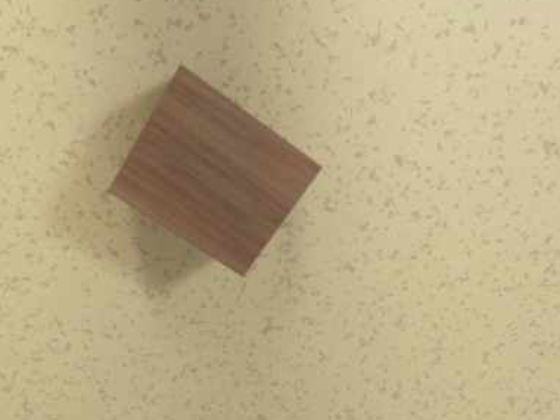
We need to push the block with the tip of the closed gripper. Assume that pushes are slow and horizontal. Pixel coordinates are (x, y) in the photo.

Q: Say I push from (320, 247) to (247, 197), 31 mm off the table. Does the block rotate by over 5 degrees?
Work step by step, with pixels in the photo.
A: In the photo, it goes mostly left.
The center of mass is at (213, 170).
The push's line passes through the center of mass.
Pushing left, through the center of mass, slides it with almost no turn.
Answer: No
